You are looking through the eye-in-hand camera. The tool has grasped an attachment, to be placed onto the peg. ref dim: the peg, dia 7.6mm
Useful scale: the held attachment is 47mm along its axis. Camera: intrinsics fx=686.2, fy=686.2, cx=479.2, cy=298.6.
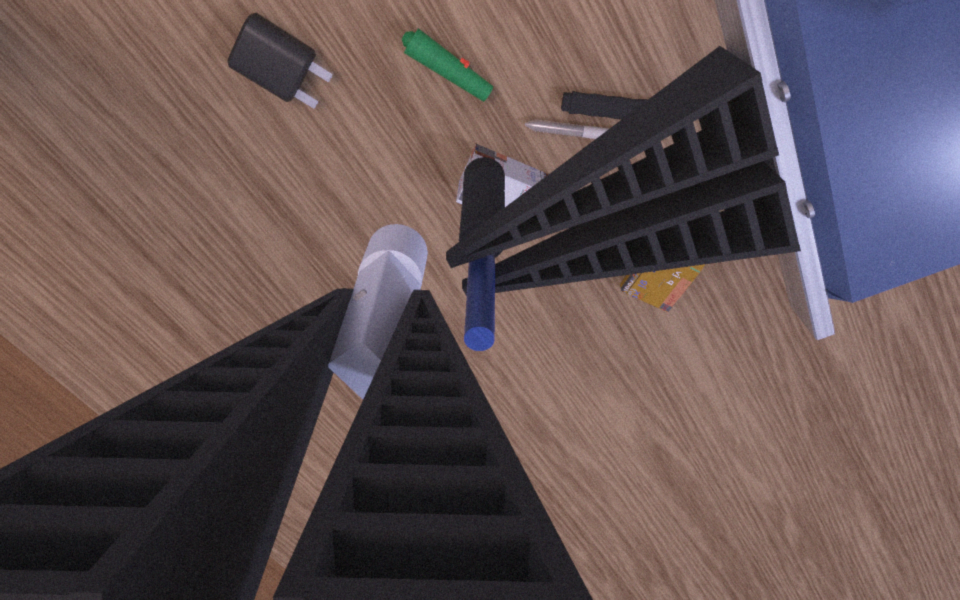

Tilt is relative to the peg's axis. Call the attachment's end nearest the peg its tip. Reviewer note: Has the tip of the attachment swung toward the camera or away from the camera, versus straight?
The tip has swung 5° away from the camera.

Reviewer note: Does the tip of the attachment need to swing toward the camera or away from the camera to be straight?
The tip needs to swing 5° toward the camera.

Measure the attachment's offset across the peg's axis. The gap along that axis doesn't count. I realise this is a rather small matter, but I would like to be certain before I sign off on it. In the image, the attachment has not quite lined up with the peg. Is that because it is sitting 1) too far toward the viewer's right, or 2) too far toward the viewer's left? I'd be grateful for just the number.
2

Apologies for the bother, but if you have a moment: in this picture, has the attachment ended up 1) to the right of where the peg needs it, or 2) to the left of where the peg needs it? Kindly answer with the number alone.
2

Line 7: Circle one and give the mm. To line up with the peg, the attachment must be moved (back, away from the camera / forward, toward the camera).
Back, away from the camera, 23 mm

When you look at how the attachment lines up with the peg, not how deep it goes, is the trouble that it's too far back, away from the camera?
No

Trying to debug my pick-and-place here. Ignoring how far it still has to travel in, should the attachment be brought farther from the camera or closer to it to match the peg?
Farther
